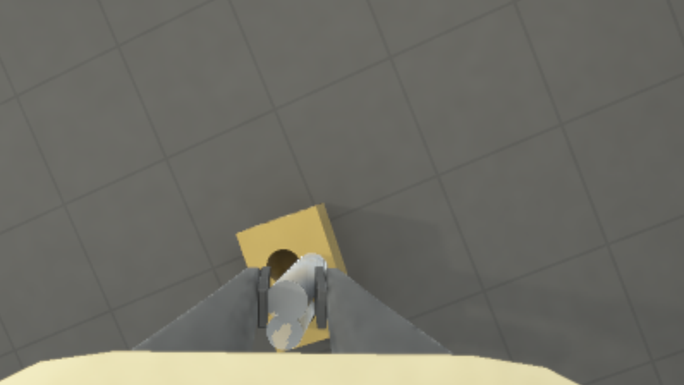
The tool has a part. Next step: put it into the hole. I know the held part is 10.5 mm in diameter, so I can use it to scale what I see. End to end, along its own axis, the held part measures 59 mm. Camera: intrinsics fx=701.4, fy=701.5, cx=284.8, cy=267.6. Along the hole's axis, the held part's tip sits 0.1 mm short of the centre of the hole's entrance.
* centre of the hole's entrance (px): (283, 266)

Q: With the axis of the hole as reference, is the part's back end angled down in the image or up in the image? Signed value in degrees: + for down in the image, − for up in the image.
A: 0

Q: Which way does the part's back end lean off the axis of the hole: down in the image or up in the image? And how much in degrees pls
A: 0°

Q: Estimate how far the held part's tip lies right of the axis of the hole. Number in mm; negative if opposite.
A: 9.5

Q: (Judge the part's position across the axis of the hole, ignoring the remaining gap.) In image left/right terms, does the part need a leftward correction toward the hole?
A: Yes
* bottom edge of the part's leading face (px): (312, 282)
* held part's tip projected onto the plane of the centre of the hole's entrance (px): (312, 268)
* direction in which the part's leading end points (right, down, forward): [0.14, -0.13, 0.98]
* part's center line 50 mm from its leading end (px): (291, 294)
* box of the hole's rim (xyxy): [266, 249, 300, 283]
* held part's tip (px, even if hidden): (312, 268)
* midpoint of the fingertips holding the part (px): (292, 283)
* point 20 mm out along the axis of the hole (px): (274, 275)

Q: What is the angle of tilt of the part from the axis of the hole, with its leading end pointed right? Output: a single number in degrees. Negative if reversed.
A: 0
